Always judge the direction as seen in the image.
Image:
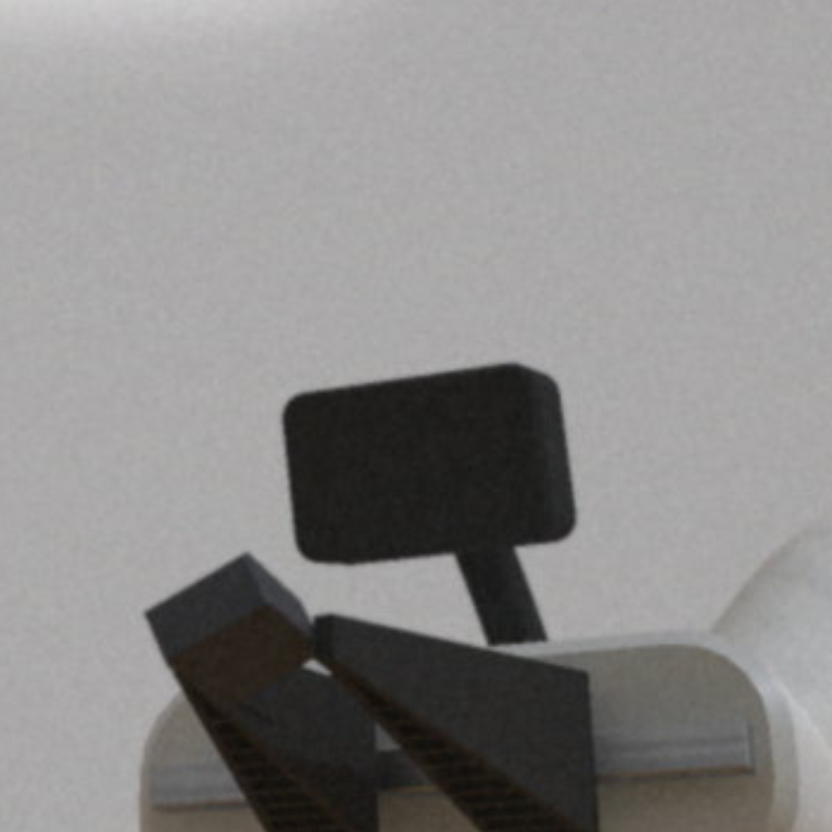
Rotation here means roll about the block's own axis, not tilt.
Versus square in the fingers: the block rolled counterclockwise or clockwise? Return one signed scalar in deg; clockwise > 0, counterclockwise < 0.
-25.3
